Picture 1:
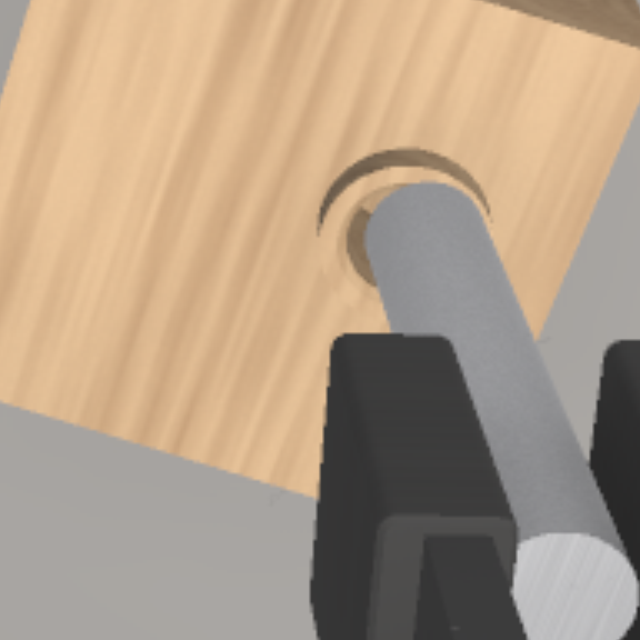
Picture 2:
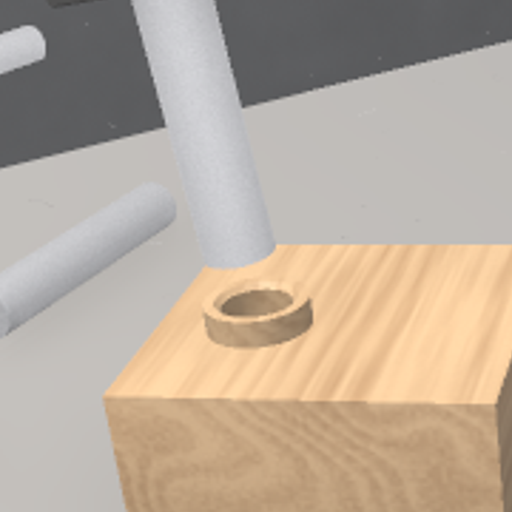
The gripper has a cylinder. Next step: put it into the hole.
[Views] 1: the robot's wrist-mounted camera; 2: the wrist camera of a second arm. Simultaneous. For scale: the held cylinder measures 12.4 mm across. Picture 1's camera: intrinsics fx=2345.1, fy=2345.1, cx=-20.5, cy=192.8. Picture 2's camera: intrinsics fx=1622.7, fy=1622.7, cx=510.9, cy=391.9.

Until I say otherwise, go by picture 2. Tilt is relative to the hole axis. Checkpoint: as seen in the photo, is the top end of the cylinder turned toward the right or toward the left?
left
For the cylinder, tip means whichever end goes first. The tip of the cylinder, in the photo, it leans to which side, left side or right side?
right
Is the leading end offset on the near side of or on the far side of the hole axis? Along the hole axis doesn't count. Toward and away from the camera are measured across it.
Near side
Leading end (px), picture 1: (424, 236)
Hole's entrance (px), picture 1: (405, 245)
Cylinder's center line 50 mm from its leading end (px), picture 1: (515, 483)
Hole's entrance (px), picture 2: (256, 299)
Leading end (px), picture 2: (240, 253)
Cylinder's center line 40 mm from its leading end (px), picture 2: (179, 23)
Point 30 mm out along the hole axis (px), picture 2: (231, 136)
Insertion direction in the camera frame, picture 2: [0.06, 0.88, 0.47]
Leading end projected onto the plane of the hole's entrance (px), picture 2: (249, 314)
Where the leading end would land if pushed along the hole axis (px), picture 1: (419, 192)
